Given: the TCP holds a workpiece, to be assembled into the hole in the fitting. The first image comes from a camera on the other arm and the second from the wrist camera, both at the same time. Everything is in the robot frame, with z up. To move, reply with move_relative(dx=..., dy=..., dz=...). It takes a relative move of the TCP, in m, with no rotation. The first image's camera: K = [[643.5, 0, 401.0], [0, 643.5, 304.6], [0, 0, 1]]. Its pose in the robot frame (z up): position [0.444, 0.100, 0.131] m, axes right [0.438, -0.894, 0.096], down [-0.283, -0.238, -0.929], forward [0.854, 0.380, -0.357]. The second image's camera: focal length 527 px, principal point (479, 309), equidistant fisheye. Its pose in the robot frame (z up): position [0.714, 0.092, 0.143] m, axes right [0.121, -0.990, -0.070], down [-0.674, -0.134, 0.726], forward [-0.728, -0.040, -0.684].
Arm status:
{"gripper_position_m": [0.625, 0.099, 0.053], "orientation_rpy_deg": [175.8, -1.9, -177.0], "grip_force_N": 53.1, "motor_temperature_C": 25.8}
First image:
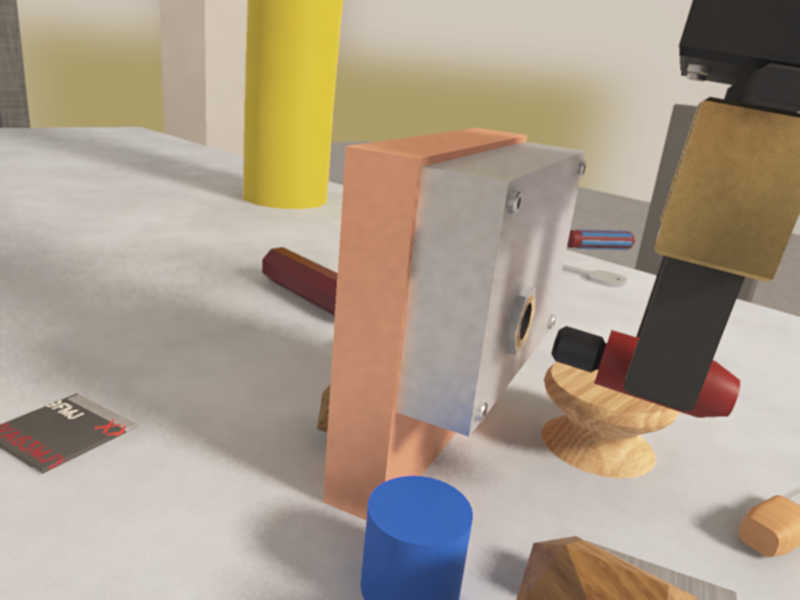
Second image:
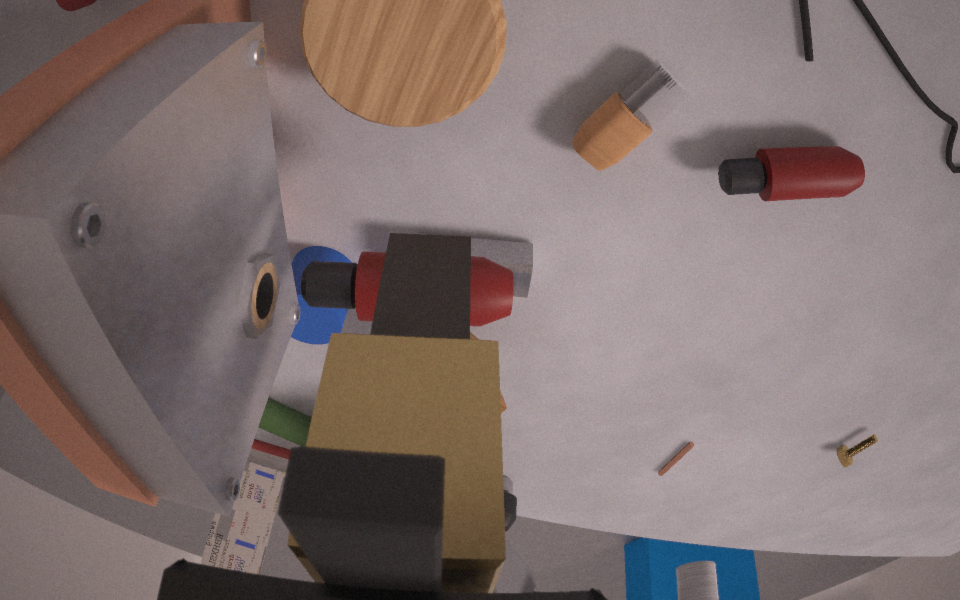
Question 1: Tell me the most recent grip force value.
53.1 N

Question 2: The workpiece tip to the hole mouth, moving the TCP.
move_relative(dx=-0.001, dy=0.009, dz=0.005)
